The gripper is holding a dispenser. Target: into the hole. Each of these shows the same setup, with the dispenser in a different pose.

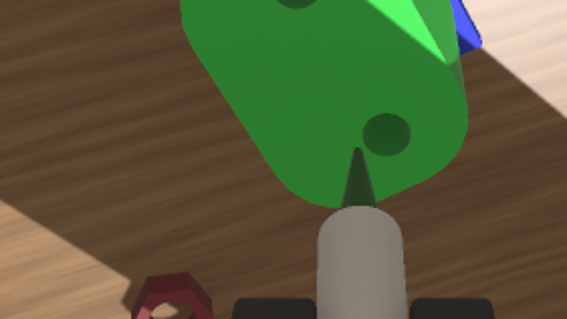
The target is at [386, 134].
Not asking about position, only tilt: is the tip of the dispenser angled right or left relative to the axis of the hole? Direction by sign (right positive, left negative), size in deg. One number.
-1
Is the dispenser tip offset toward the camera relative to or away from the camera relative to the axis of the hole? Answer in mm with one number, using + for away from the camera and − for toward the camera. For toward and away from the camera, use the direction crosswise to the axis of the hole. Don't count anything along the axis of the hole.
-0.1
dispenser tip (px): [357, 151]

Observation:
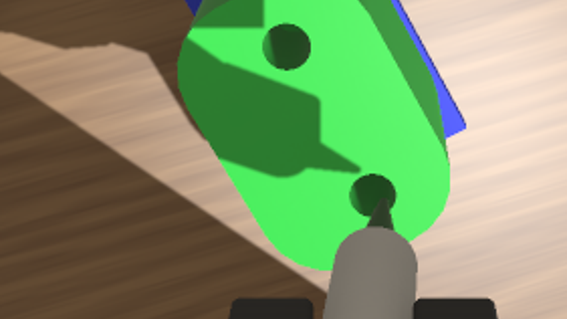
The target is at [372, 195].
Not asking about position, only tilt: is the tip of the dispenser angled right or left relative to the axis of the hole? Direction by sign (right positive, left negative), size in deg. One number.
4
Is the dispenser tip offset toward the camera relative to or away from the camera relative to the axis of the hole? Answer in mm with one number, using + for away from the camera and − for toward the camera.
-2.7
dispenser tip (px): [383, 201]

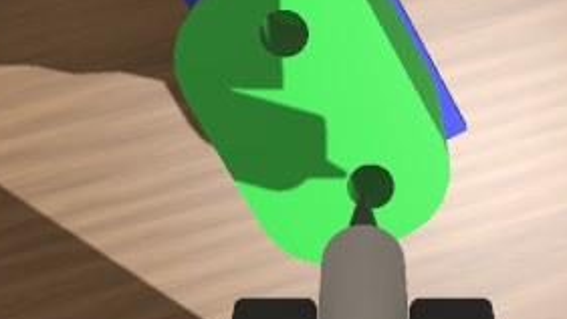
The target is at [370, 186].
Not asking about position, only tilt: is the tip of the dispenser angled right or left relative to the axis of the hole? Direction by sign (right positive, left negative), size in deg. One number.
0
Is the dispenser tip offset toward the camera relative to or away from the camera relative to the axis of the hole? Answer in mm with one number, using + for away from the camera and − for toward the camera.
-0.8
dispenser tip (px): [363, 197]

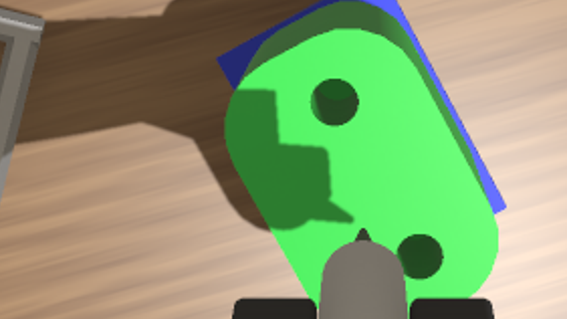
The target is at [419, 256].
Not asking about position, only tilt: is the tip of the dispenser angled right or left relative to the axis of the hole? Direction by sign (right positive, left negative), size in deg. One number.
0
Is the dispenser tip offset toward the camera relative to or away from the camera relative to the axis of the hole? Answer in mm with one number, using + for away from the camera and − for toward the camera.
-5.7
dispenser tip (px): [363, 232]

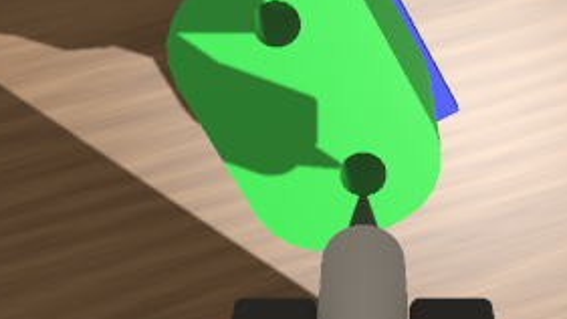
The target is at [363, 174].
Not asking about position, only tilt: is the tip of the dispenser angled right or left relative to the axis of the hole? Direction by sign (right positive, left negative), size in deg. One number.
0
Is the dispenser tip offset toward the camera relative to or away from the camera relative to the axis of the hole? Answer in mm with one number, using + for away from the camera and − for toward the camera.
0.0
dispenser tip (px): [363, 197]
